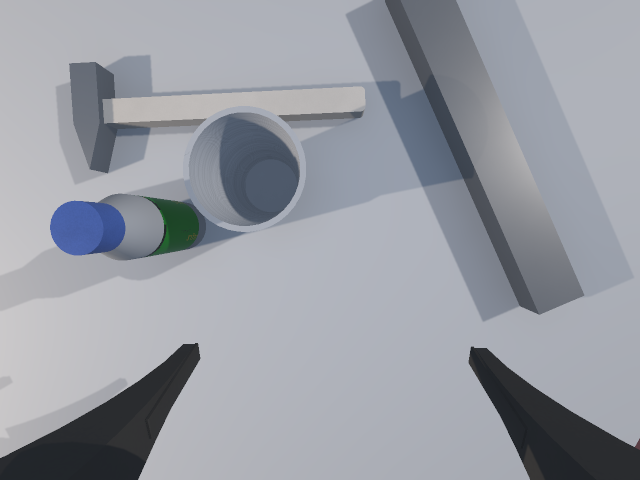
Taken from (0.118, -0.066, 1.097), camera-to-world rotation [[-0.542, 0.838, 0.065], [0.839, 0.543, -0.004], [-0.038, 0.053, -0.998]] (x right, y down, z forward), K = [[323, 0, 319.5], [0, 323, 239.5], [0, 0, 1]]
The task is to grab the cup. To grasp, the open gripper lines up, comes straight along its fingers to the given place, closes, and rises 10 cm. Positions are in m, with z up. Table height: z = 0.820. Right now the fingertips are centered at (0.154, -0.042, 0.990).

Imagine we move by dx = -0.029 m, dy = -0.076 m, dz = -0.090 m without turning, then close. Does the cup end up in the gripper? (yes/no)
yes
